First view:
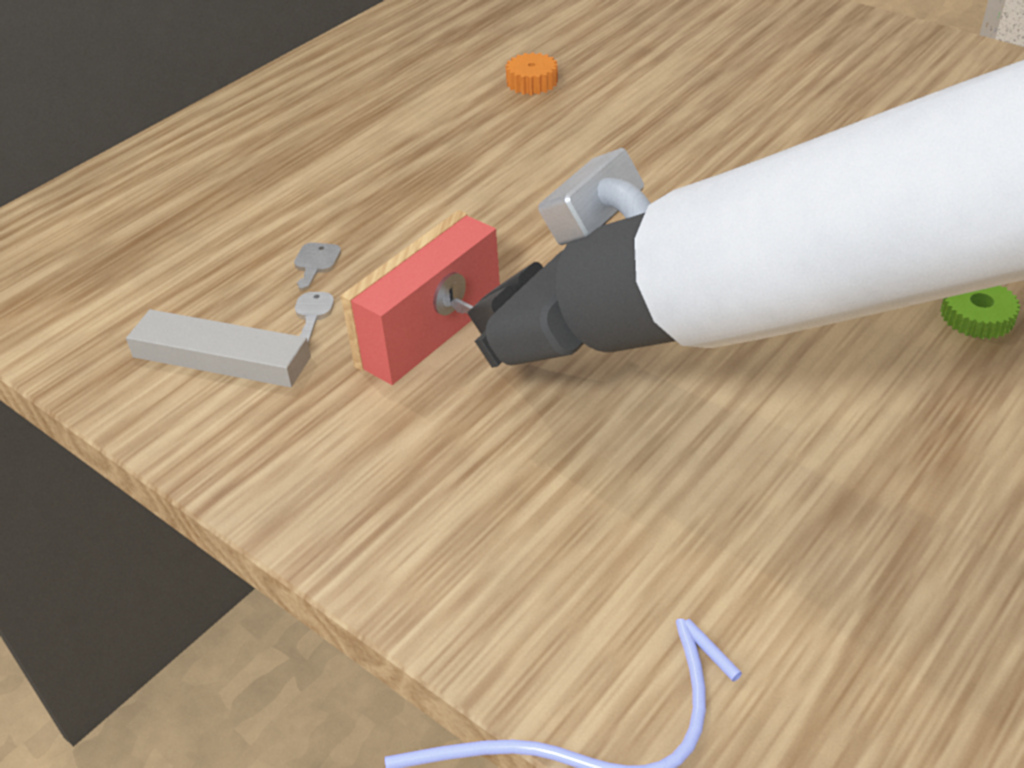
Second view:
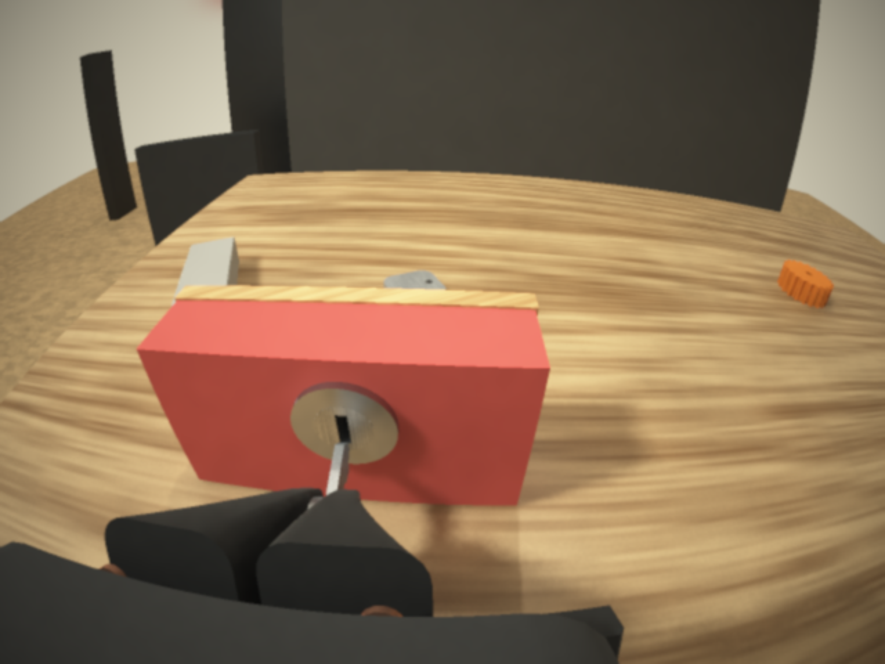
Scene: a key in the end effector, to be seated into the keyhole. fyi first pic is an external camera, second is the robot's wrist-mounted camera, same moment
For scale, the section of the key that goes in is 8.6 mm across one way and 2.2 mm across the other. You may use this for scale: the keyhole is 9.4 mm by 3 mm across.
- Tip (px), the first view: (451, 302)
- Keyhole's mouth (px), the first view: (451, 294)
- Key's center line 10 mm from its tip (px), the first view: (465, 309)
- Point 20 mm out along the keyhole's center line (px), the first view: (477, 307)
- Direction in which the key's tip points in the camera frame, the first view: [-0.81, -0.42, 0.42]
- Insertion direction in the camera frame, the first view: [-0.78, -0.41, 0.48]
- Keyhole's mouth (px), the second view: (343, 429)
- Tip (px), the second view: (344, 445)
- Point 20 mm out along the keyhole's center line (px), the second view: (326, 500)
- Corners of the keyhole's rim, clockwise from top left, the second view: (334, 414), (347, 415), (351, 443), (339, 442)
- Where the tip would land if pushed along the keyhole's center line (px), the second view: (344, 445)
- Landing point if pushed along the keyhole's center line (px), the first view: (451, 302)

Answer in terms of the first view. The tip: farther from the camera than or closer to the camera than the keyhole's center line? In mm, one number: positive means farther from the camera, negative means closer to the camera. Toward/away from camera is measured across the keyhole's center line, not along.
3.9

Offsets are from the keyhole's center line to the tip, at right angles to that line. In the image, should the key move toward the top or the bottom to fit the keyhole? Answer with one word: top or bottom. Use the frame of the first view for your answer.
top

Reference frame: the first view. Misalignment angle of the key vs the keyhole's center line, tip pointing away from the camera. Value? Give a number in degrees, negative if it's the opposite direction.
-4

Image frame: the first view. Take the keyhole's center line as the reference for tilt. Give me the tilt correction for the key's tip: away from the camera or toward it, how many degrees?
Away from the camera, 4°
